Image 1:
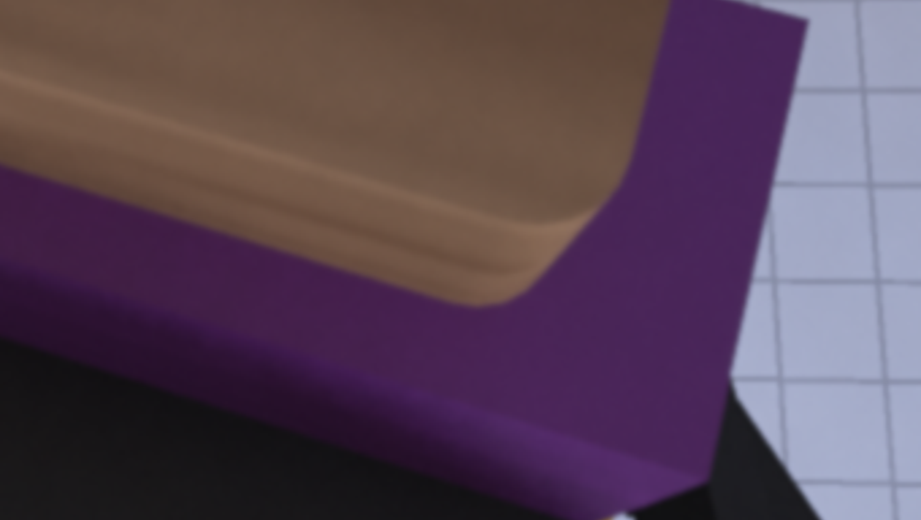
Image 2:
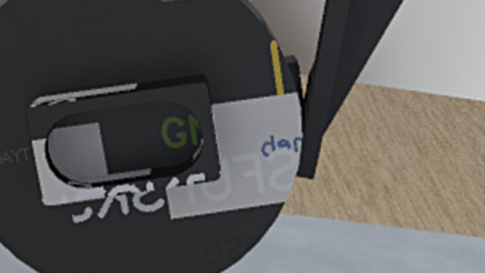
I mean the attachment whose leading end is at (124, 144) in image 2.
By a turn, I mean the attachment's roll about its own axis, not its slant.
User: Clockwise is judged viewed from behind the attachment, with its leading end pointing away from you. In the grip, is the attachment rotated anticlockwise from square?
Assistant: No
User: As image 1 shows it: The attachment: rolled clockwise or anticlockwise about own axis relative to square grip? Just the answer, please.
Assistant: Clockwise
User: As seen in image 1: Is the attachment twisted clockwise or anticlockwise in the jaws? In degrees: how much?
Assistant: Clockwise, 19°
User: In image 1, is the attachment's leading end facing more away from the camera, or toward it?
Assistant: Away
